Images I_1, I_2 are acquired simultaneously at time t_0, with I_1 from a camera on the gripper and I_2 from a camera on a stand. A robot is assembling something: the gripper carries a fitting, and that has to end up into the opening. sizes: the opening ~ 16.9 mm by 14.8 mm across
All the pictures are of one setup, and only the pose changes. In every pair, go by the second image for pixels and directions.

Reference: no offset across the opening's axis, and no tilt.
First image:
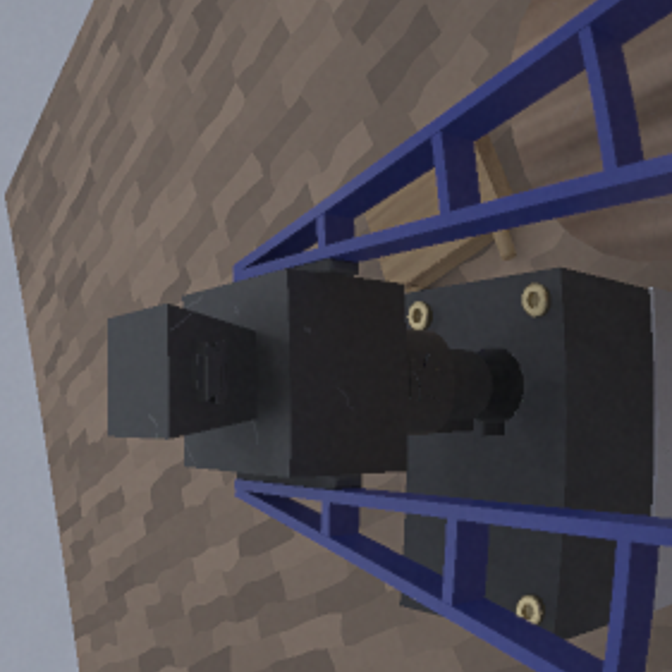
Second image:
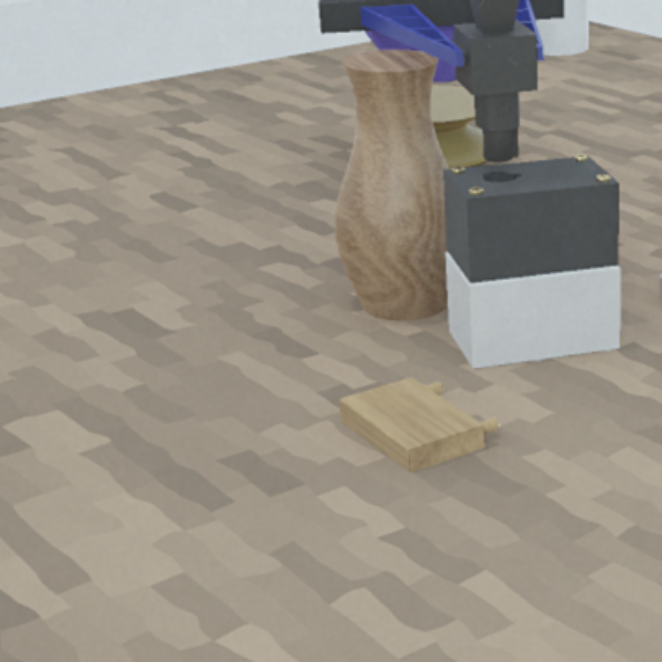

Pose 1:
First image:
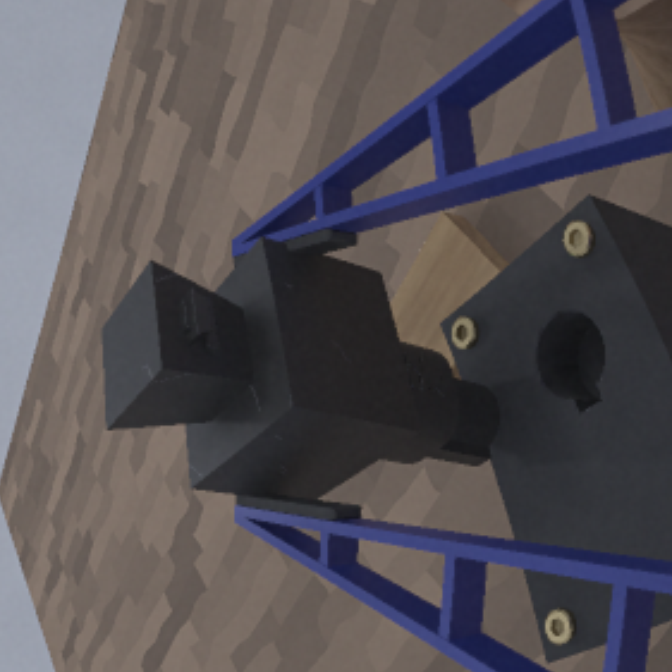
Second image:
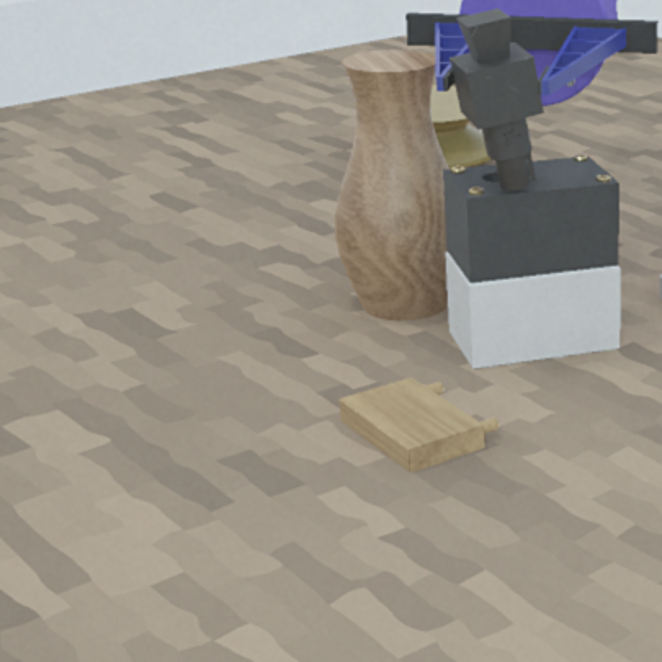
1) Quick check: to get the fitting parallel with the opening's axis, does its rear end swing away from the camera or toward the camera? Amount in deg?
Away, 2 degrees
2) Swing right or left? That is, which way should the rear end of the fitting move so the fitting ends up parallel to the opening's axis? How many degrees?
Right, 9 degrees
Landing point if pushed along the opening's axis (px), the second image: (516, 191)
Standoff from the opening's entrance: 3.0 mm

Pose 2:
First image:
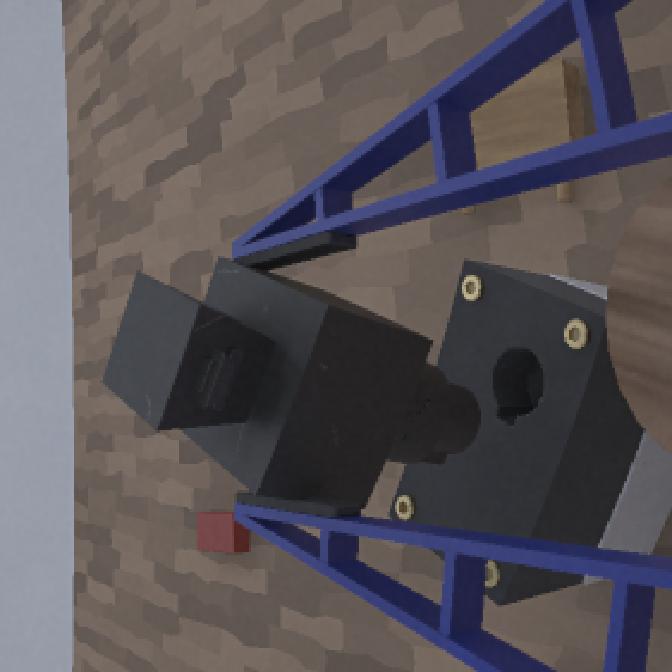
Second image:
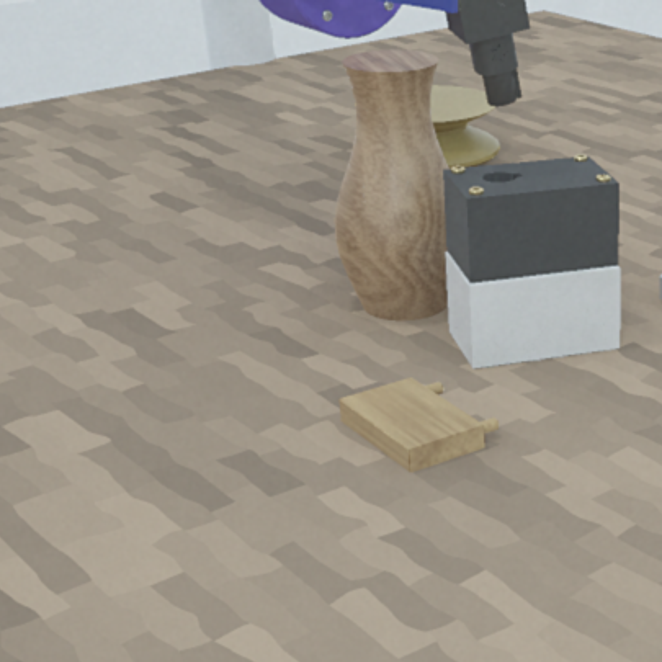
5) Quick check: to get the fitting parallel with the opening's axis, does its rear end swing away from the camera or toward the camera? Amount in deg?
Away, 3 degrees
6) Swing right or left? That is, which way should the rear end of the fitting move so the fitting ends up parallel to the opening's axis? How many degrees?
Right, 9 degrees
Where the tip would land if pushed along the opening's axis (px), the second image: (504, 169)
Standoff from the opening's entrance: 30.4 mm

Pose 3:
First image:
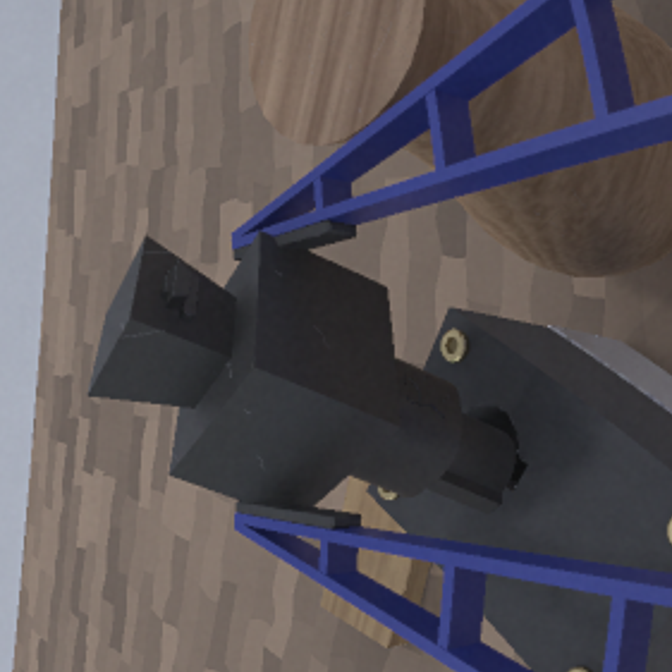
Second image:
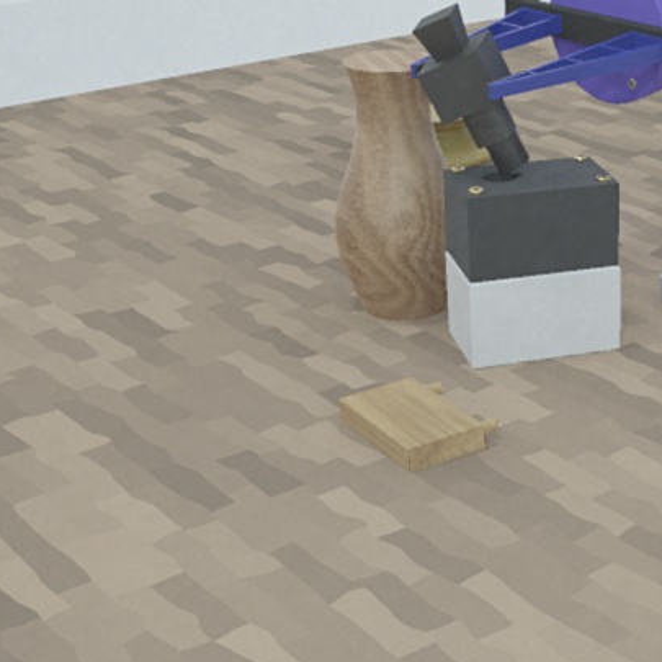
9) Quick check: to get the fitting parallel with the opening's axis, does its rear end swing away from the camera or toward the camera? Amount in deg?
0 degrees
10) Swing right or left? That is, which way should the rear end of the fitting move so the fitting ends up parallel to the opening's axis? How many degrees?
Right, 25 degrees
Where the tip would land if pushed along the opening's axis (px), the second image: (512, 175)
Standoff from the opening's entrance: 4.1 mm

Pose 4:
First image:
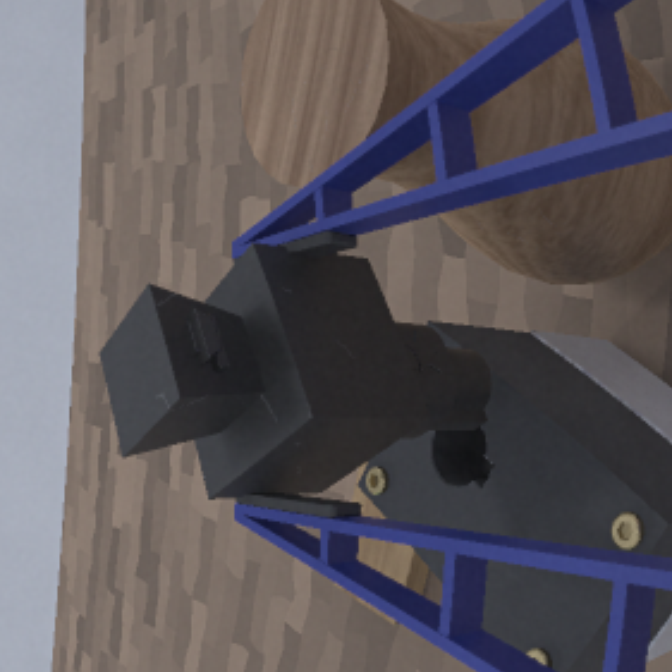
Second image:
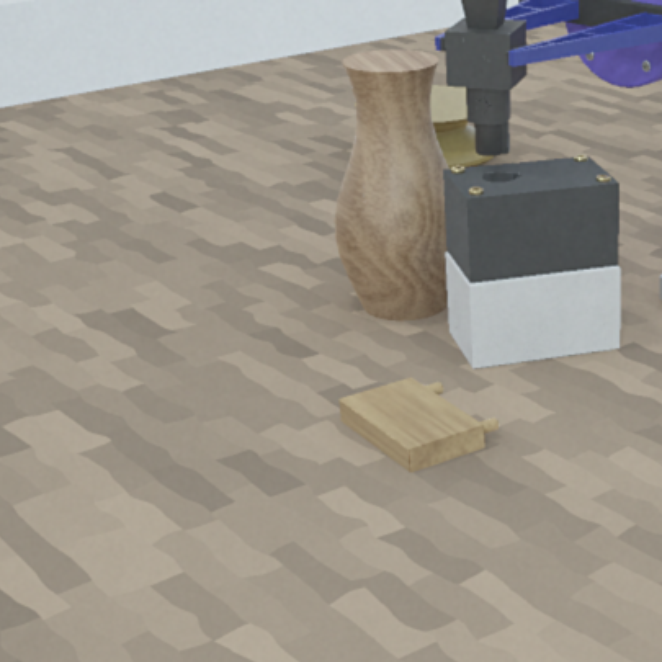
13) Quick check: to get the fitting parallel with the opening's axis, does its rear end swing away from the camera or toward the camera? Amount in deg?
0 degrees
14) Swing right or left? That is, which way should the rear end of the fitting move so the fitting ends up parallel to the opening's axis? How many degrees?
0 degrees
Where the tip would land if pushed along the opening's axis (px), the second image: (490, 167)
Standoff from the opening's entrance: 6.8 mm

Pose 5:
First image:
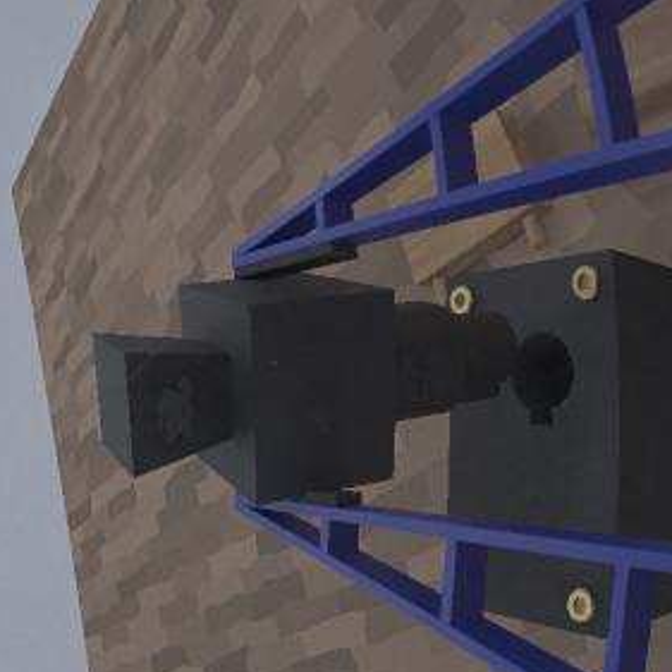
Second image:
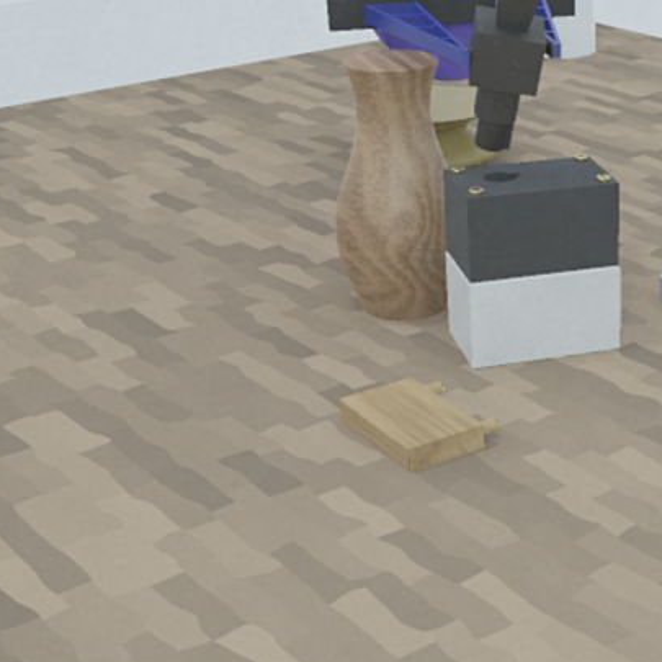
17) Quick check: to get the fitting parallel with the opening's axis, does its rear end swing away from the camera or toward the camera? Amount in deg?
Away, 10 degrees
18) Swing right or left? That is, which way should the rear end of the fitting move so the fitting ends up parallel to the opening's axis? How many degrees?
Left, 11 degrees
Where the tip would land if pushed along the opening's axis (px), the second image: (490, 177)
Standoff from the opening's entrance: 14.5 mm
